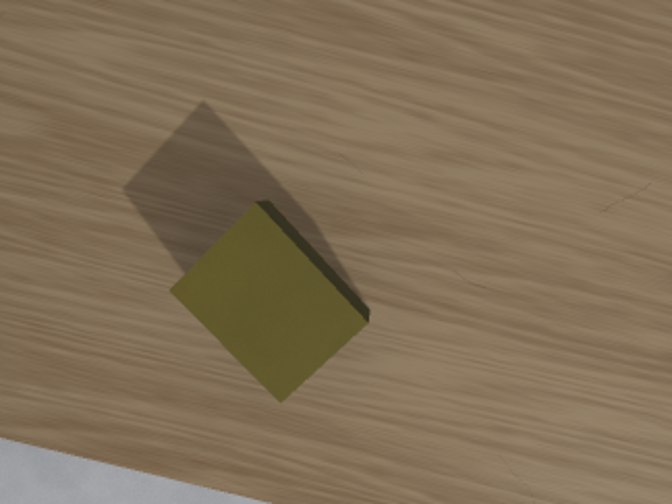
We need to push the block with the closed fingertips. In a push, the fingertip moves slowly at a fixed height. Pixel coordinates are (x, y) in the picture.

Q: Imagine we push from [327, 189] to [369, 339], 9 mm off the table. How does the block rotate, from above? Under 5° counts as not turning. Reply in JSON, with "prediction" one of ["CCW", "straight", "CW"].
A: {"prediction": "CW"}
